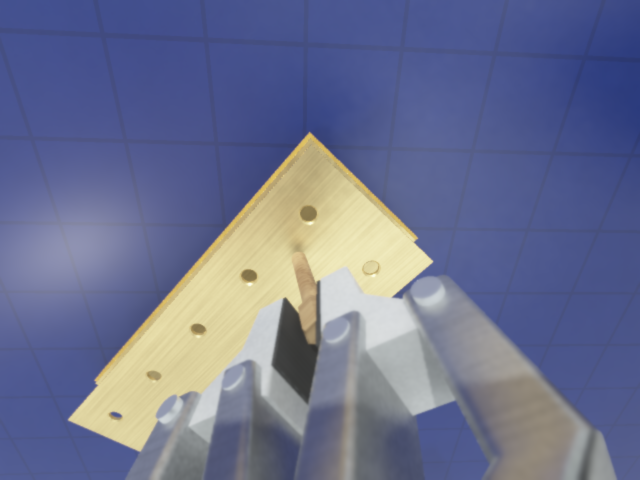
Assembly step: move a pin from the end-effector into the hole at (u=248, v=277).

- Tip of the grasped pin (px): (298, 258)
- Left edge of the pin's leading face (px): (291, 257)
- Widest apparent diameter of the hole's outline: 16 px
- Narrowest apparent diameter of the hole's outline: 14 px
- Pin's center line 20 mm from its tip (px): (307, 286)
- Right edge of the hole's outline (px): (256, 278)
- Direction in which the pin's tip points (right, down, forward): [-0.19, -0.34, 0.92]
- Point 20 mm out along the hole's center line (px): (237, 310)
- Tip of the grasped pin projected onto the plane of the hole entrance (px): (299, 253)
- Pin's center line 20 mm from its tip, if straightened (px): (297, 290)

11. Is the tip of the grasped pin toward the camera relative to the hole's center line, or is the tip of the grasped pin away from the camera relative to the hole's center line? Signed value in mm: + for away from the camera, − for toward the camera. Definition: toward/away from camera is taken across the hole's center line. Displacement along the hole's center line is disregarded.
-13

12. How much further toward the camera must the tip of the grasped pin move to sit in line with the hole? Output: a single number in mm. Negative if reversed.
-13

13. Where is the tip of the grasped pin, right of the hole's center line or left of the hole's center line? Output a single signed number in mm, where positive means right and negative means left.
16

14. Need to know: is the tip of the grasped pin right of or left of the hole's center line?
Right

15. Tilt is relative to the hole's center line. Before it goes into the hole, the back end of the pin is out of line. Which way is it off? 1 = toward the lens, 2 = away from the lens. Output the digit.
1

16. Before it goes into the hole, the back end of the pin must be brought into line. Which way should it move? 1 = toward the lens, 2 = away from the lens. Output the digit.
2
